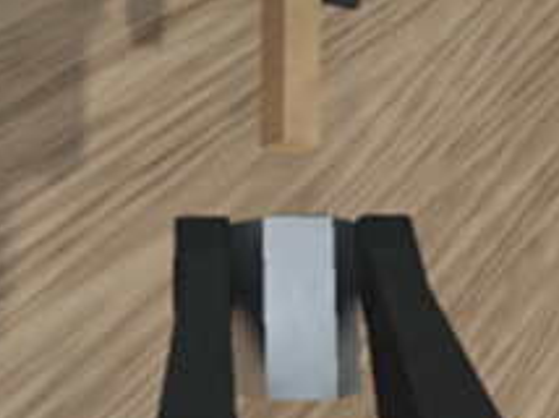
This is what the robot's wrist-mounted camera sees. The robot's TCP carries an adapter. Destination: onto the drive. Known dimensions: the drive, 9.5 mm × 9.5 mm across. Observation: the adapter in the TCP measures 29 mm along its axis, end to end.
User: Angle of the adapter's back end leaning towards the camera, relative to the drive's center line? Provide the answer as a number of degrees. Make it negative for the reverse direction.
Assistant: -1
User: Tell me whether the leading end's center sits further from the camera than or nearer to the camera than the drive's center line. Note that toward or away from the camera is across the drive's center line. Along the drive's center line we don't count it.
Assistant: nearer
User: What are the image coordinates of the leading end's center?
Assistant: [292, 220]
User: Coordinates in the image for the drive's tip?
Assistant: [289, 147]
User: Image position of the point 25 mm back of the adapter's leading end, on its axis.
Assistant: [295, 369]
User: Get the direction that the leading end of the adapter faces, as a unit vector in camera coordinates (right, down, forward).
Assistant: [-0.01, -0.99, 0.12]
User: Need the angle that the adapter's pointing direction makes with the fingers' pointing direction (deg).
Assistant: 38 degrees
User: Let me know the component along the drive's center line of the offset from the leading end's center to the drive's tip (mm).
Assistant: 19.4 mm
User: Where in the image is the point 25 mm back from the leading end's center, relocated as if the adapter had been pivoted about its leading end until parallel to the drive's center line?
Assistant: [291, 370]
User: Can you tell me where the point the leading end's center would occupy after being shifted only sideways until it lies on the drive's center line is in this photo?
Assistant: [289, 239]
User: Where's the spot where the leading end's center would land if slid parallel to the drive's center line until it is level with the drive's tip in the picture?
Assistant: [293, 110]
